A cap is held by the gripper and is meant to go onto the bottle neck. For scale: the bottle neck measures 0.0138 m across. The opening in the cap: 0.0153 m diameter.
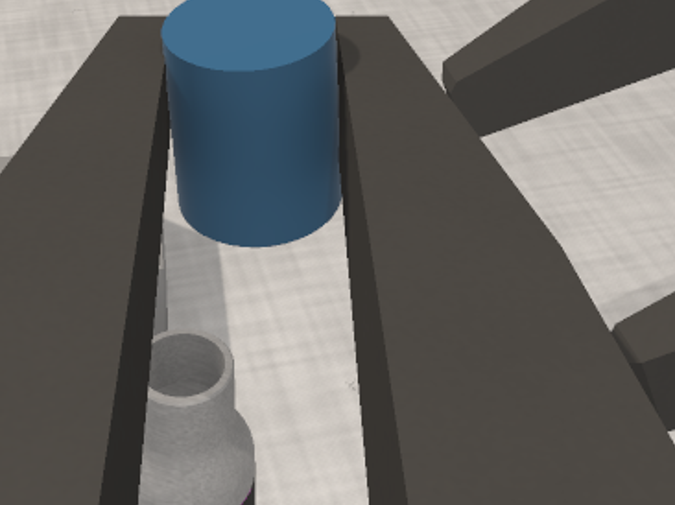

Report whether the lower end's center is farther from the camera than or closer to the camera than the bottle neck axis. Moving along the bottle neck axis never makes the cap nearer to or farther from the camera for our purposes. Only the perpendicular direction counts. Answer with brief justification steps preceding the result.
Lower end at [260, 195], bottle neck at [182, 364]
Gap along the axis ≈ 31.2 mm
Pushed straight on, it lands at [259, 395]
Its miss has a component of 32.8 px closer to the camera
Scale that way ≈ 5.77 px/mm
Offset = 32.8 / 5.77 = 5.7 mm
Answer: Closer

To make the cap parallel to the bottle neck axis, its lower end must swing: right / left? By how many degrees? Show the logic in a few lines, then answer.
Lower end at [260, 195]
20 mm back along its center line: [250, 50]
If it were straight, that would be at [260, 50]
The difference has a component of 10.7 px left
At about 8.82 px/mm, that's 10.7 / 8.82 = 1.2 mm
Its back end leans asin(1.2 / 20) = 3° that way, so its lower end points right
Answer: Left, 3°

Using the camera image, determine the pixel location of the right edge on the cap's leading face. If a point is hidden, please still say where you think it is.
[341, 189]

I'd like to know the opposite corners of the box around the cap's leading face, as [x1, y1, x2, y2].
[178, 147, 342, 249]

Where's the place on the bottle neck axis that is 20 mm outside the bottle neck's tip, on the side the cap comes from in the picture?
[179, 242]

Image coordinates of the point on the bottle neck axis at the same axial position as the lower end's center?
[177, 168]
